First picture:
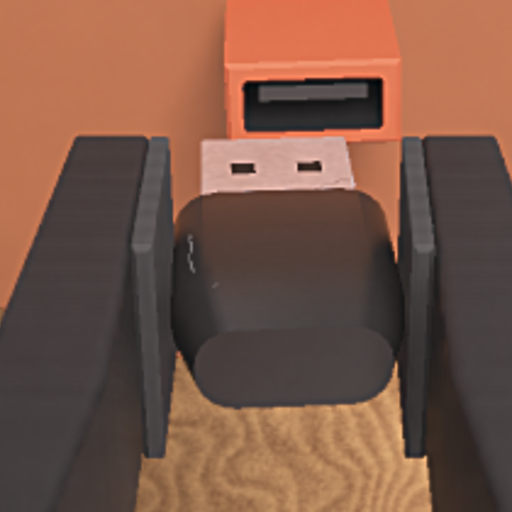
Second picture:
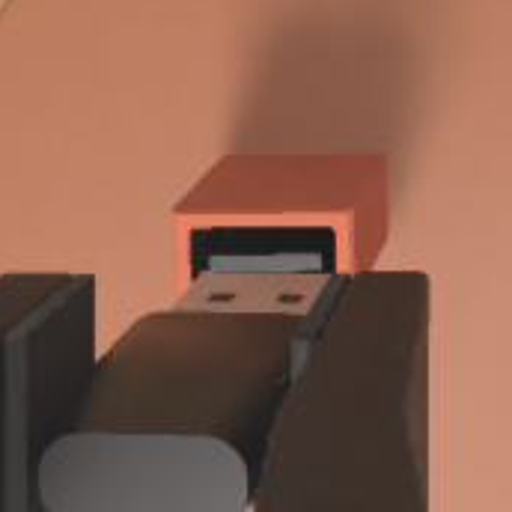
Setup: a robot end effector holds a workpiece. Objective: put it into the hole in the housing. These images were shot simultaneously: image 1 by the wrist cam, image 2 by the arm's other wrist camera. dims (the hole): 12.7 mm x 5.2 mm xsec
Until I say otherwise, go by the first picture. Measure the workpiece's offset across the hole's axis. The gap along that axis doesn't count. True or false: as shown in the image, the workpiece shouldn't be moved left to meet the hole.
True
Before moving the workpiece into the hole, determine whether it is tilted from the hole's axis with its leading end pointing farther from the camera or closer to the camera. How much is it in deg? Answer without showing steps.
0.0°
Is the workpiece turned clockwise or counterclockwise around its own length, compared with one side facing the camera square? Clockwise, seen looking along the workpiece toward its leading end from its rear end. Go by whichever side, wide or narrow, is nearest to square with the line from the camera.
Clockwise
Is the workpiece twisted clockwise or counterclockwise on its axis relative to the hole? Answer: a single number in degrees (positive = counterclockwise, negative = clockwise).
-1.1
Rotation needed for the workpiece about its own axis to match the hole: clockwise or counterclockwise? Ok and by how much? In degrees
Counterclockwise, 1.1°
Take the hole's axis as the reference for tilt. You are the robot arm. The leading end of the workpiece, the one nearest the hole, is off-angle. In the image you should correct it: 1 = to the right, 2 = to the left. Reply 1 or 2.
1
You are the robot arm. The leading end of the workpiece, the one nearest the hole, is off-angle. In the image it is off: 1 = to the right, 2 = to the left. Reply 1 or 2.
2
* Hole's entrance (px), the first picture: (313, 105)
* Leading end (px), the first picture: (273, 161)
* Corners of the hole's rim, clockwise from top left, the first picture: (241, 80), (384, 76), (384, 129), (243, 133)
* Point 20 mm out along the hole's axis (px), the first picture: (322, 210)
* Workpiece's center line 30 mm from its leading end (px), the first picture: (293, 361)
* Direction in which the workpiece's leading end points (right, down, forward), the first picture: [-0.06, -0.42, 0.91]
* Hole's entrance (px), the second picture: (262, 255)
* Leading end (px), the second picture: (276, 299)
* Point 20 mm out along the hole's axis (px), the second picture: (196, 347)
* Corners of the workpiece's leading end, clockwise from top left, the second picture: (201, 270), (350, 273), (351, 328), (202, 325)
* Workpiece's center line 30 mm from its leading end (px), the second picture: (146, 476)
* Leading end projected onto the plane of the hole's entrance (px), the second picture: (306, 253)
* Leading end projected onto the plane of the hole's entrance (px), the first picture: (271, 108)
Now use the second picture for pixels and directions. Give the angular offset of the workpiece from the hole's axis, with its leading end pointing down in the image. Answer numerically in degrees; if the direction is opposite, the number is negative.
-0.1
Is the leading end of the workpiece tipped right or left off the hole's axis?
Right
